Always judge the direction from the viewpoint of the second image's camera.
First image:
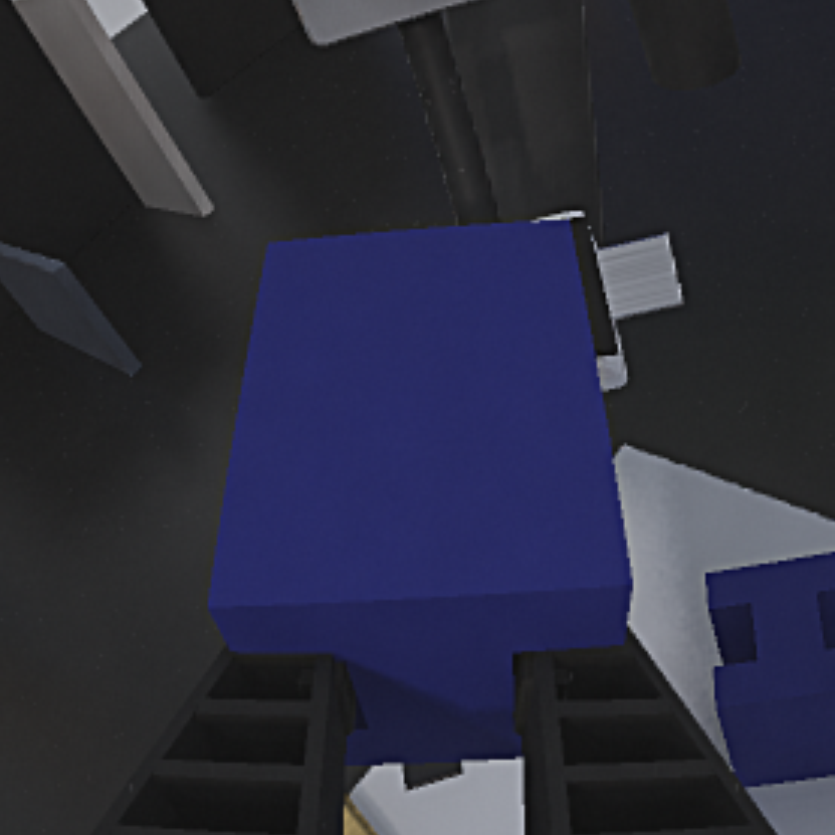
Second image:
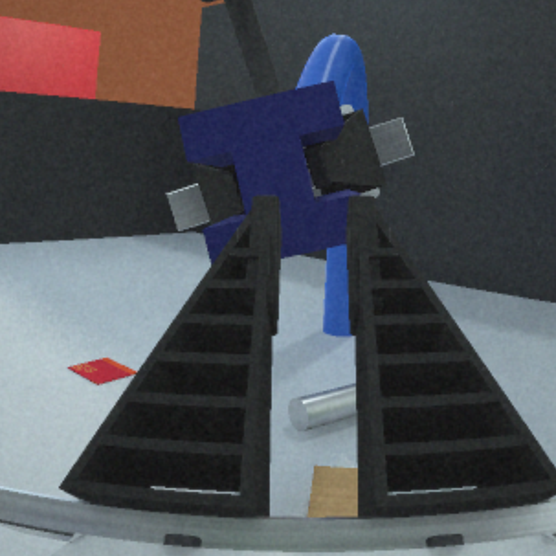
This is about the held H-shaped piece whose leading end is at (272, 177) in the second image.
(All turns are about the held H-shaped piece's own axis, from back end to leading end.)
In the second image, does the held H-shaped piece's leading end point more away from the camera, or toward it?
toward
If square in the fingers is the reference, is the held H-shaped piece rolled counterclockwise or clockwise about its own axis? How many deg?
clockwise, 5.0°
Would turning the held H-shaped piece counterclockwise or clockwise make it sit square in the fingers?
counterclockwise
